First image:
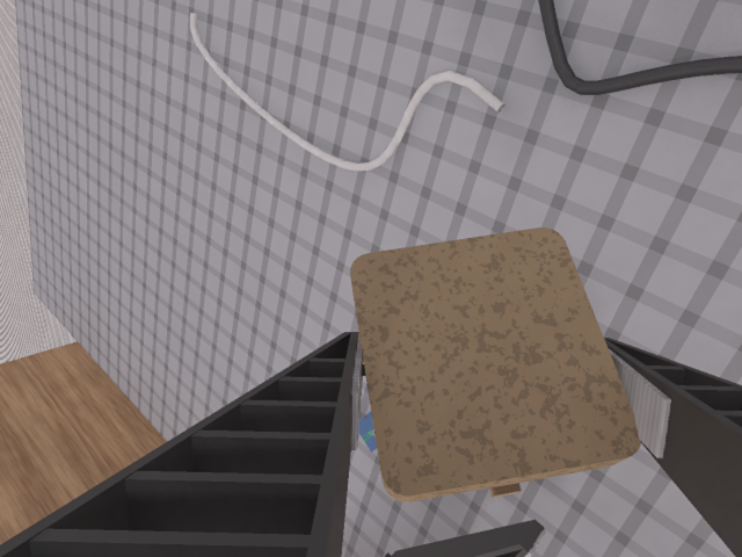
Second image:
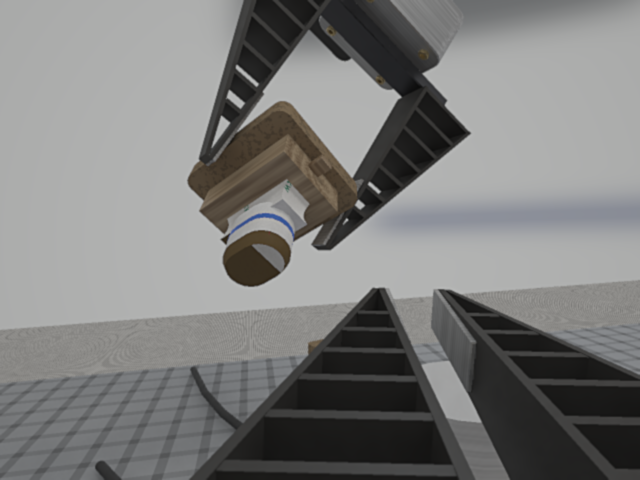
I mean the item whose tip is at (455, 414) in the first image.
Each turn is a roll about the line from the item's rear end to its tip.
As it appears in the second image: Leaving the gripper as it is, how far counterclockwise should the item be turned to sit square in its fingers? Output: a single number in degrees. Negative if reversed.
10
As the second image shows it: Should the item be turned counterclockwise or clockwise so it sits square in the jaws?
counterclockwise
